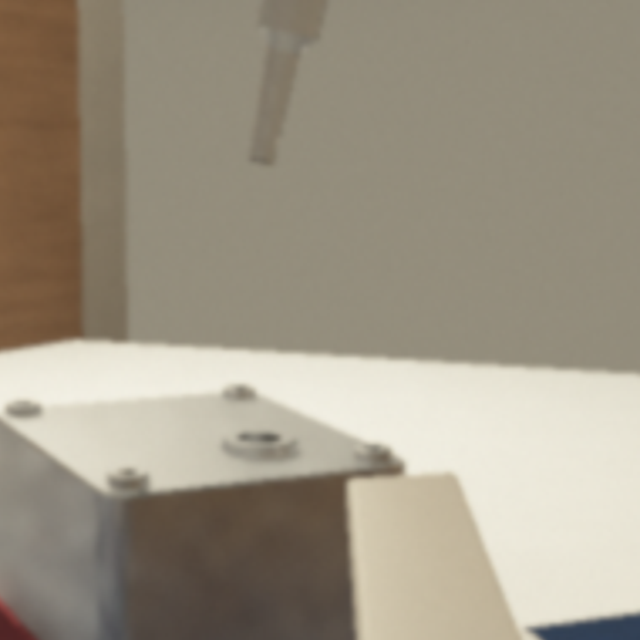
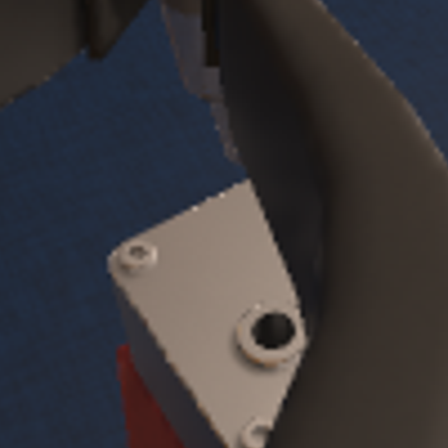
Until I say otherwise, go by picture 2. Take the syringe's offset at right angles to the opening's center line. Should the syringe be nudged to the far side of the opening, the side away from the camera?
No
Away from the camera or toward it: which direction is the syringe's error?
Away from the camera.
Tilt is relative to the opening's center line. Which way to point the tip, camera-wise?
Toward the camera.
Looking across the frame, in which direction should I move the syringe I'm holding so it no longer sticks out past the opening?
To the right.
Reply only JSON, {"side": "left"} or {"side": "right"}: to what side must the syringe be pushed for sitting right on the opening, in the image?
{"side": "right"}
